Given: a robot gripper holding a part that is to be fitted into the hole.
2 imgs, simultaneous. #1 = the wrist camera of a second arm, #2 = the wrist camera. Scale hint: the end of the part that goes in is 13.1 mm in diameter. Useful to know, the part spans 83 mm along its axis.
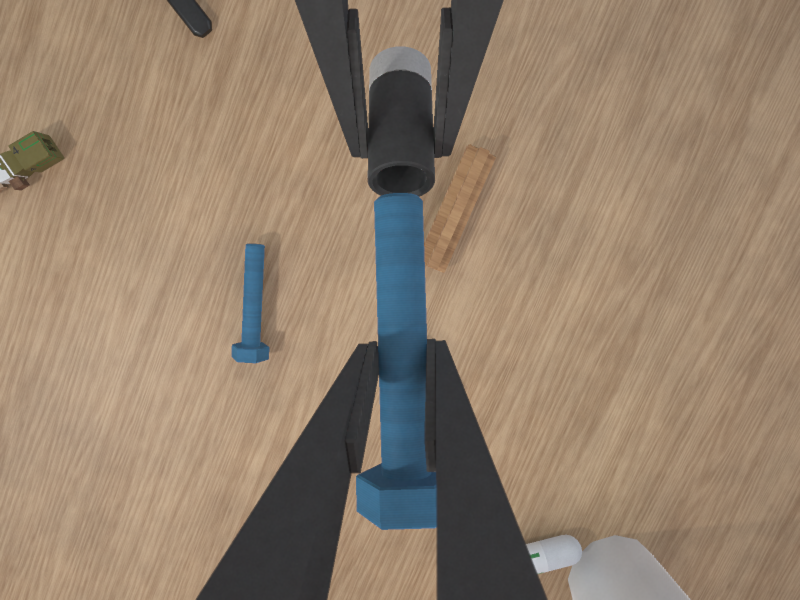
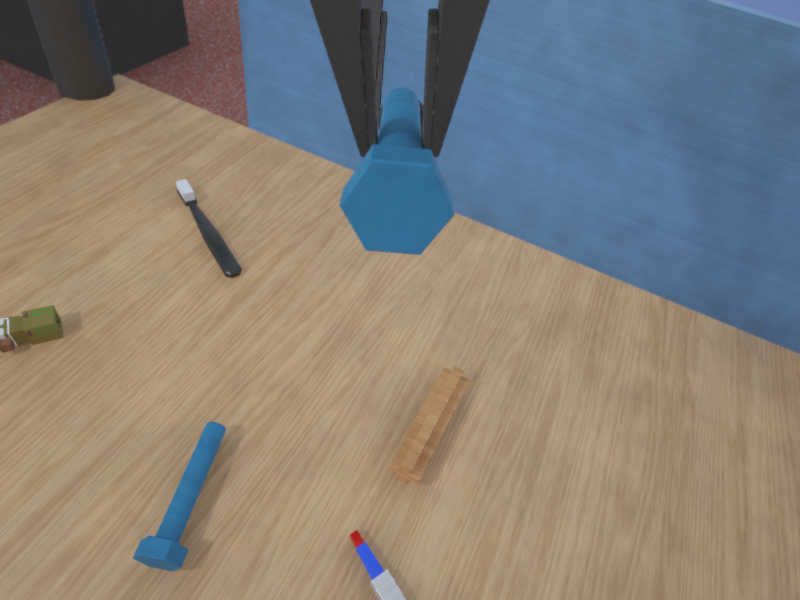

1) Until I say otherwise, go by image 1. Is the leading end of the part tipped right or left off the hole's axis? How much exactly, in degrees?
Left, 1°
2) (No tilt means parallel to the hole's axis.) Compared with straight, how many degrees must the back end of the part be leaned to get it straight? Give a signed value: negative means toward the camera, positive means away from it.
-18°
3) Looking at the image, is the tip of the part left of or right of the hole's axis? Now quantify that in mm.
Left, 0.9 mm
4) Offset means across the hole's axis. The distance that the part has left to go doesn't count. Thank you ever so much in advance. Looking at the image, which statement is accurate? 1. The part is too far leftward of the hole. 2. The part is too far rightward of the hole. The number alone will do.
1
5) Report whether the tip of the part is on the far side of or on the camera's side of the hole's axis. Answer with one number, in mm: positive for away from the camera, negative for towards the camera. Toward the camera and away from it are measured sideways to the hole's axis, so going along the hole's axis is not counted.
-5.0
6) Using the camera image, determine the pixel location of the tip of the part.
(398, 198)
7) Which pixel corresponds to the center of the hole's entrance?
(401, 182)
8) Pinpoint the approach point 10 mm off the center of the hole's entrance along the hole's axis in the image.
(401, 213)
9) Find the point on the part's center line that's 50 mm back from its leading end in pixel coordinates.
(403, 385)
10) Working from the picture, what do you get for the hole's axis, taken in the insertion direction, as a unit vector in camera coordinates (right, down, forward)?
[-0.01, -0.94, 0.35]
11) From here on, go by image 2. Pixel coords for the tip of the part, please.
(401, 105)
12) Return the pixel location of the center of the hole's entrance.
(402, 120)
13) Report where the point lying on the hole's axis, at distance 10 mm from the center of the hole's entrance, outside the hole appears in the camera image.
(402, 120)
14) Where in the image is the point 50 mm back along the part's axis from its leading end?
(399, 157)
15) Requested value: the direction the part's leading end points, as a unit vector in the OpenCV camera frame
[0.01, -0.60, 0.80]
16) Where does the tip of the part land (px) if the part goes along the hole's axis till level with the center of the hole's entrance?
(401, 106)
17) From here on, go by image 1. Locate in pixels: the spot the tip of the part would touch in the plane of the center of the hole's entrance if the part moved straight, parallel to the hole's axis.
(398, 172)
